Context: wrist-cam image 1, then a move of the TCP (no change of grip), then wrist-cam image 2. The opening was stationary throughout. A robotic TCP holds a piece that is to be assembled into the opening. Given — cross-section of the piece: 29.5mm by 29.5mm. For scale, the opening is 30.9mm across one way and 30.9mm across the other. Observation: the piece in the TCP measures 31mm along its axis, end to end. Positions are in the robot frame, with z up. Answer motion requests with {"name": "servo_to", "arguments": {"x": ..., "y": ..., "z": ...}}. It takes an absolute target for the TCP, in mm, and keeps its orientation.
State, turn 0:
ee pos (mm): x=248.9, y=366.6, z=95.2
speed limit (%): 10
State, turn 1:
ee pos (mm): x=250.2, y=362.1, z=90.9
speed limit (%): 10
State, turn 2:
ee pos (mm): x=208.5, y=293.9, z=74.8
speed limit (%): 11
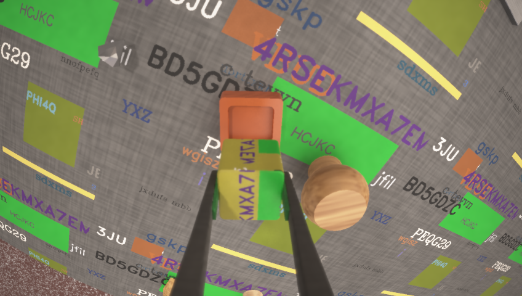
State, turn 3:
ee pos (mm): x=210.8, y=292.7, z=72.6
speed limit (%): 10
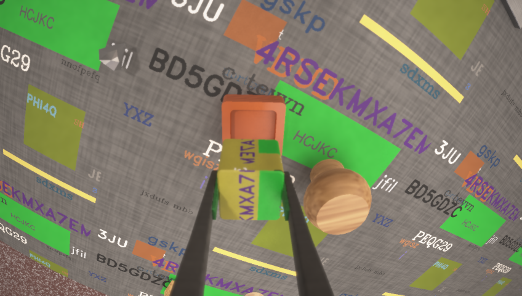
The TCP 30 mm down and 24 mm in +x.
{"name": "servo_to", "arguments": {"x": 234.8, "y": 292.7, "z": 42.6}}
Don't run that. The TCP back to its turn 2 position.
{"name": "servo_to", "arguments": {"x": 208.5, "y": 293.9, "z": 74.8}}
